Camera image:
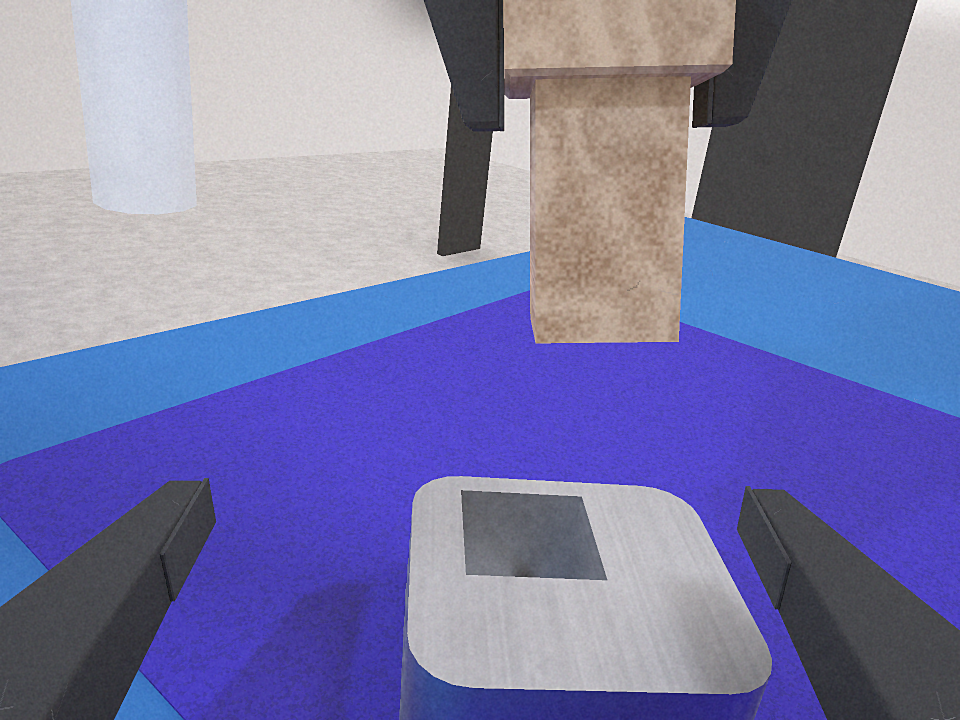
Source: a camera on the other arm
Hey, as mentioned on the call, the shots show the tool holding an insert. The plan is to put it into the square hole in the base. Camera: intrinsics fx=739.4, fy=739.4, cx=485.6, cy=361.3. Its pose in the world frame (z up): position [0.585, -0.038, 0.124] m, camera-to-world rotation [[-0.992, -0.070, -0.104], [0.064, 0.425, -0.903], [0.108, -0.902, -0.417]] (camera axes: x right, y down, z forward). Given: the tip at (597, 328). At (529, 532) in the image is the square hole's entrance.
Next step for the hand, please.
Tilt the insert's rear end 8.9° right and 9.7° towards the camera, pivoting on its tip. Roll it 5.4° counterclockwise, as seen from its rear end. Move the insert 6.6 mm left and 4.7 mm towards the camera. Then slide it straight in.

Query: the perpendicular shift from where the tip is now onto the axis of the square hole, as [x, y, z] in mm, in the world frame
[7.6, 3.0, 0.0]

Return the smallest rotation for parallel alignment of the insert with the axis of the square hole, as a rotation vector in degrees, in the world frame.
[-12, -6, 0]

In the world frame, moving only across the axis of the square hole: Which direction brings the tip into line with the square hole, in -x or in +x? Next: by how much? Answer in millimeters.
7.6 mm +x

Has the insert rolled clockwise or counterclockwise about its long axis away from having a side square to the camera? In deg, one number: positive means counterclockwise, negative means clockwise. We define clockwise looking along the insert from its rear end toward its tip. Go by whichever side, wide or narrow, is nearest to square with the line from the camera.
+7.4

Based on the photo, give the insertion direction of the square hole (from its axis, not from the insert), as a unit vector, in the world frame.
[0.00, 0.00, -1.00]

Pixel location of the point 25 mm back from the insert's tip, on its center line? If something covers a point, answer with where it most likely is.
(600, 195)

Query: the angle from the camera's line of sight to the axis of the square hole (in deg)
53.0

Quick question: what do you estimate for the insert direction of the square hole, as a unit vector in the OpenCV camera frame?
[-0.11, 0.90, 0.42]

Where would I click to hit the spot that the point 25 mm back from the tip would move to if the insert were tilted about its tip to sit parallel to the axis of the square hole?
(622, 199)

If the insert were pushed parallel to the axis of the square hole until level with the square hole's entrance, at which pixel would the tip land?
(561, 525)
